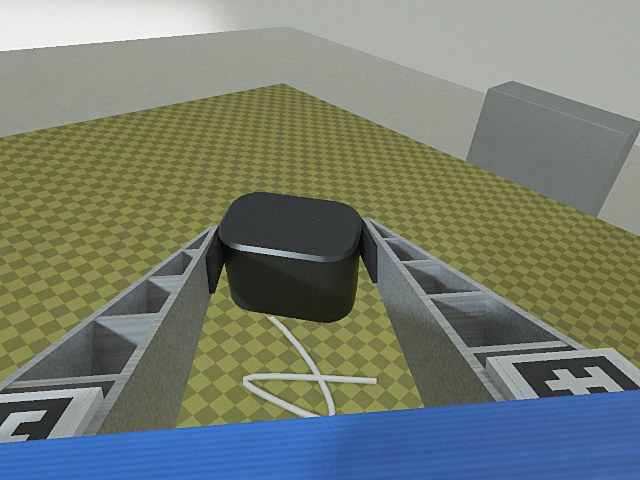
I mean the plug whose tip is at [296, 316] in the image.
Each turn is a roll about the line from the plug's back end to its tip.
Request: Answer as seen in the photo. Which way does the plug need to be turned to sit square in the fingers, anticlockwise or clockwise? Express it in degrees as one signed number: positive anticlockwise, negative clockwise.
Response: +16
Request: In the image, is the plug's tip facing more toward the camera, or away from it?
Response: Away
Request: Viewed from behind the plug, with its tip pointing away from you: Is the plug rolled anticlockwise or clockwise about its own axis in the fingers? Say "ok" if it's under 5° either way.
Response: Clockwise
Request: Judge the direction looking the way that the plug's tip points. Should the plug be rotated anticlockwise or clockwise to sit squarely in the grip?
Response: Anticlockwise
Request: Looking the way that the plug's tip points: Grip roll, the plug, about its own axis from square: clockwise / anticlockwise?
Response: Clockwise
